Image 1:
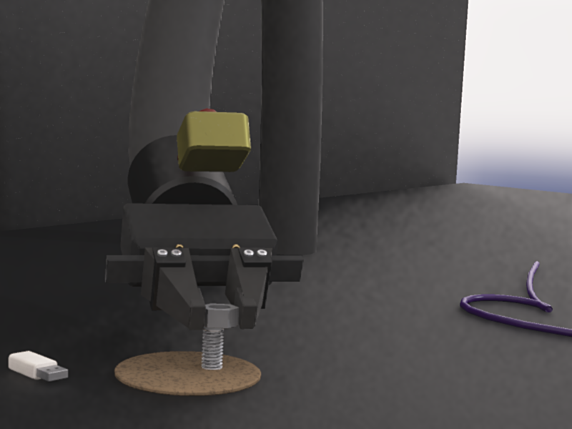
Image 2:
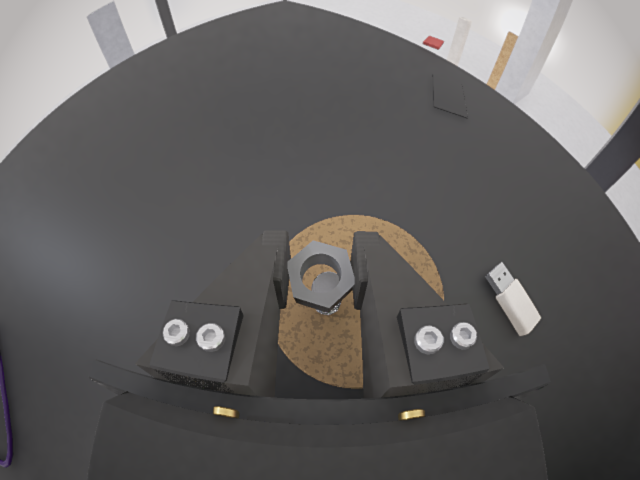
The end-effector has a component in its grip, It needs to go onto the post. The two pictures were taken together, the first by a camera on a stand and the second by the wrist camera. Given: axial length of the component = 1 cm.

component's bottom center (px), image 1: (218, 324)
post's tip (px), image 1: (213, 327)
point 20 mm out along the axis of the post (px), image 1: (214, 292)
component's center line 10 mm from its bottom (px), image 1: (219, 307)
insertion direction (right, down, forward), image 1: [-0.05, 0.99, 0.12]
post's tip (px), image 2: (328, 286)
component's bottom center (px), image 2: (320, 281)
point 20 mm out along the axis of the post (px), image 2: (330, 266)
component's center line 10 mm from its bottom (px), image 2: (320, 273)
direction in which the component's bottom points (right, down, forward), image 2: [0.01, 0.43, 0.90]
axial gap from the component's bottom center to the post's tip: 2 mm
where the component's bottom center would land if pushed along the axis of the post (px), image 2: (320, 283)
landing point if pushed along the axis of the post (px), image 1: (218, 328)

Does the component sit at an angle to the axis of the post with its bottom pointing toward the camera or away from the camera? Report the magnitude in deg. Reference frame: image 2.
away, 2°
